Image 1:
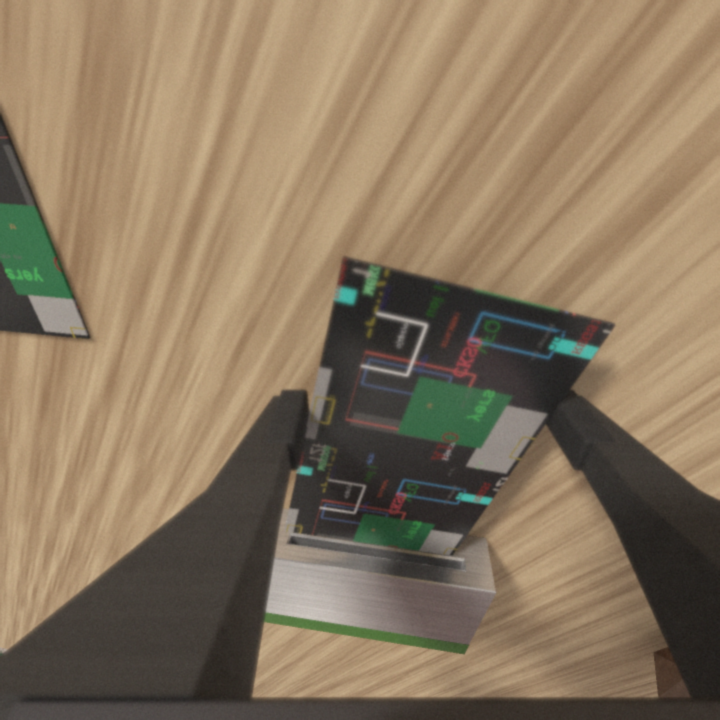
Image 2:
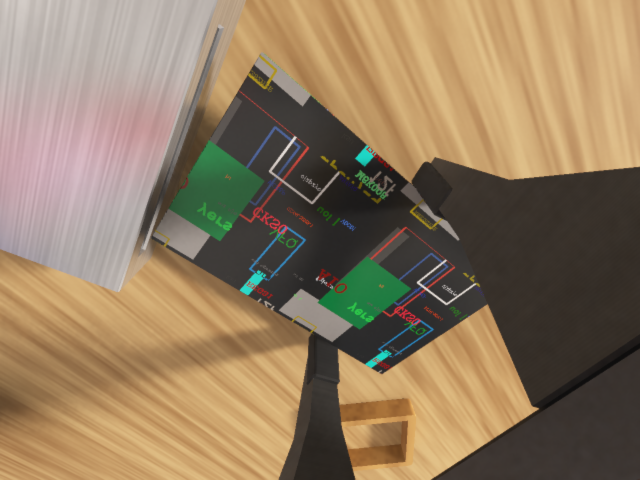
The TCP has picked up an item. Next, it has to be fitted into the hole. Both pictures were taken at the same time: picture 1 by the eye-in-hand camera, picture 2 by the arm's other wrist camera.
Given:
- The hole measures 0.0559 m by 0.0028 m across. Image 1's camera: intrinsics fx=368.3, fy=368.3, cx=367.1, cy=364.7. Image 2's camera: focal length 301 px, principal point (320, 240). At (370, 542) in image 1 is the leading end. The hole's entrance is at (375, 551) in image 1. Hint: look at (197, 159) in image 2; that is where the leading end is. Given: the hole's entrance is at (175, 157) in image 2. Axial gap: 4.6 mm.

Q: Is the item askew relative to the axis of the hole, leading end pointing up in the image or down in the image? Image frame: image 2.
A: up
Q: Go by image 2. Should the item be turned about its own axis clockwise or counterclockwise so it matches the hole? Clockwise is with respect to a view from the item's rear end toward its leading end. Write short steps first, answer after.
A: Across its leading end, its midline runs from (153, 234) to (257, 58)
Matched to the hole, that would run from (147, 238) to (260, 58)
So it's rolled about 6° counterclockwise
Answer: clockwise
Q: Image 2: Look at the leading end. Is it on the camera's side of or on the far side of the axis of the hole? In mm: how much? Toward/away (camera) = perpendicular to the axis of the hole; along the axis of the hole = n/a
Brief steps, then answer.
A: Image 2: leading end at (197, 159), hole at (175, 157)
Image 1: leading end at (370, 542), hole at (375, 551)
Let g be the gap along the axis, d the offset away from image 2's camera, and s the offset downward in image 2
s ≈ -1.7 mm
In image 2 it looks 4.2 mm out along the axis: 0.97 g + 0.25 d = 4.2
In image 1 it looks 2.1 mm out along the axis: 0.52 g + 0.82 d - 0.24 s = 2.1
Solving: g = 4.5 mm, d = -0.8 mm
Answer: camera's side, 0.8 mm
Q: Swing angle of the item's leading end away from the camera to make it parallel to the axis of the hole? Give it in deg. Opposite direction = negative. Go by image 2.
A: 3
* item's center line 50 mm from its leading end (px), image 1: (422, 429)
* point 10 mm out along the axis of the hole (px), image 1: (378, 532)
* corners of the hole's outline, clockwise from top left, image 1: (290, 534), (463, 560), (464, 569), (288, 542)
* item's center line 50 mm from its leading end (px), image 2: (358, 273)
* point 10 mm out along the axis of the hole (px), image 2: (217, 177)
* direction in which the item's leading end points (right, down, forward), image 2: [-0.78, -0.55, -0.30]
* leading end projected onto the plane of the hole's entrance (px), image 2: (177, 149)
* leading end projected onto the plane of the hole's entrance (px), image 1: (369, 551)
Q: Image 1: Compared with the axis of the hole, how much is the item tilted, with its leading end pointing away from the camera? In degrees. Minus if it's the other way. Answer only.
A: 0
